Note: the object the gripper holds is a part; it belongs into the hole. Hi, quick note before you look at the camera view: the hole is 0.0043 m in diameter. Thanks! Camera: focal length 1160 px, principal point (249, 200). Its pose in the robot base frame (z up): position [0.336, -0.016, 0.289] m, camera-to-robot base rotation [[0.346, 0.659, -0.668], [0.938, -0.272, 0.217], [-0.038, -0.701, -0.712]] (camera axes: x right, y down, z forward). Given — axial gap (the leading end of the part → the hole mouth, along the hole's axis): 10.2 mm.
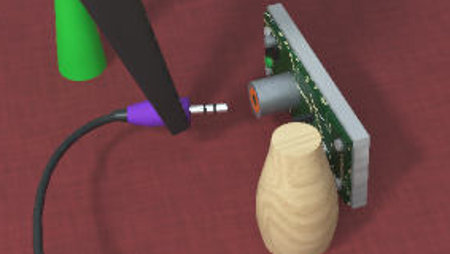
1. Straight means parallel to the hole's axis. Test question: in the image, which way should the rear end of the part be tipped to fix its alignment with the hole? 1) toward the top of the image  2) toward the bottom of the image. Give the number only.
2
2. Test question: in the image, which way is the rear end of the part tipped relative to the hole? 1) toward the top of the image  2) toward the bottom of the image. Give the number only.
1
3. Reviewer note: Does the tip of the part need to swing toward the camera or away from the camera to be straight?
The tip needs to swing 17° away from the camera.
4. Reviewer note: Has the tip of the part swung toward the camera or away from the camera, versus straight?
The tip has swung 17° toward the camera.
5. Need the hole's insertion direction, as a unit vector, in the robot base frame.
[0.00, 1.00, 0.00]
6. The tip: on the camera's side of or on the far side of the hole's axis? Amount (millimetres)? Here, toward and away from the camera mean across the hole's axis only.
Hard to tell from this view: somewhere between 4.0 mm to the camera's side and 6.0 mm to the far side. A closer look or another angle would help.
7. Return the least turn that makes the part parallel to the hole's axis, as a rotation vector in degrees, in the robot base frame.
[-3, 0, 20]
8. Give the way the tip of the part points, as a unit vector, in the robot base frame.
[0.34, 0.94, 0.05]
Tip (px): (228, 107)
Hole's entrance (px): (254, 100)
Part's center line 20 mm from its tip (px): (172, 111)
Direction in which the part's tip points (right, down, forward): [1.00, -0.07, -0.06]
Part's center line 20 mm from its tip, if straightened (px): (175, 122)
